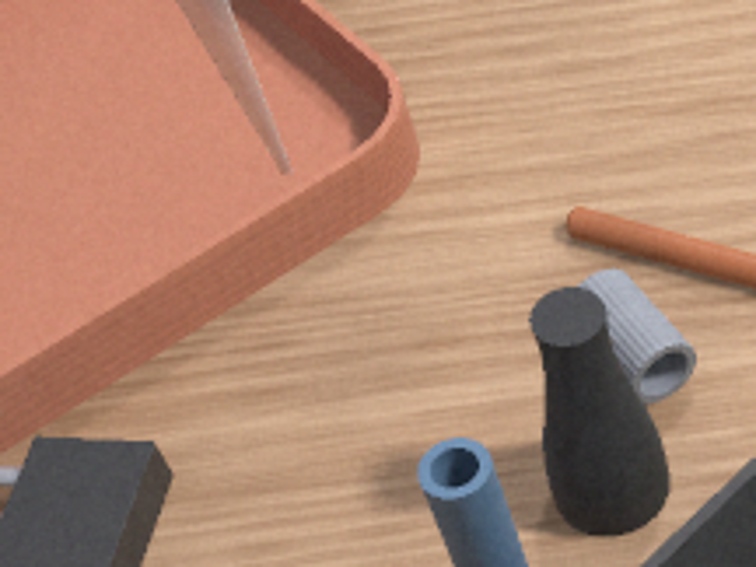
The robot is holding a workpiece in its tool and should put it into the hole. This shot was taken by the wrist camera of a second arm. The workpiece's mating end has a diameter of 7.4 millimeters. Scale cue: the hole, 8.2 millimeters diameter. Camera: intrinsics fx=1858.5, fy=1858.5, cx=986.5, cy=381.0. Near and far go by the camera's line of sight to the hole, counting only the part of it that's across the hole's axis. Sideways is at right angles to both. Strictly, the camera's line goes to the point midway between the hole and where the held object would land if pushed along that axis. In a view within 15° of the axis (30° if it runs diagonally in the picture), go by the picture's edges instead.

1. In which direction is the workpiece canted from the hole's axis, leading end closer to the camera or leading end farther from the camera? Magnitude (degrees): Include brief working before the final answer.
Leading end at (286, 170)
30 mm back along its center line: (214, 24)
If it were straight, that would be at (216, 1)
The difference has a component of 20.1 px closer to the camera
At about 5.46 px/mm, that's 20.1 / 5.46 = 3.7 mm
Its upper end leans asin(3.7 / 30) = 7° that way, so its leading end points farther from the camera
=> Farther, 7°

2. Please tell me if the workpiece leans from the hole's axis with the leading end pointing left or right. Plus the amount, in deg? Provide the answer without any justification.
Right, 2°

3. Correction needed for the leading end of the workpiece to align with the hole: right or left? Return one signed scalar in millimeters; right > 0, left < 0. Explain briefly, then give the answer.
Leading end at (286, 170), hole at (454, 467)
Gap along the axis ≈ 76.2 mm
Pushed straight in, it lands at (415, 483)
Its miss has a component of 42.0 px left
Scale that way ≈ 6.21 px/mm
Offset = 42.0 / 6.21 = 6.8 mm
=> +6.8

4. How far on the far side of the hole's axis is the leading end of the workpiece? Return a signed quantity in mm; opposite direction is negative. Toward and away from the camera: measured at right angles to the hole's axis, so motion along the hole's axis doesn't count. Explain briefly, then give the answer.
Leading end at (286, 170), hole at (454, 467)
Gap along the axis ≈ 76.2 mm
Pushed straight in, it lands at (415, 483)
Its miss has a component of 0.8 px closer to the camera
Scale that way ≈ 4.79 px/mm
Offset = 0.8 / 4.79 = 0.2 mm
=> -0.2
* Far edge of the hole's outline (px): (447, 449)
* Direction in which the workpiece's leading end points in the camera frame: [-0.04, 0.49, 0.87]
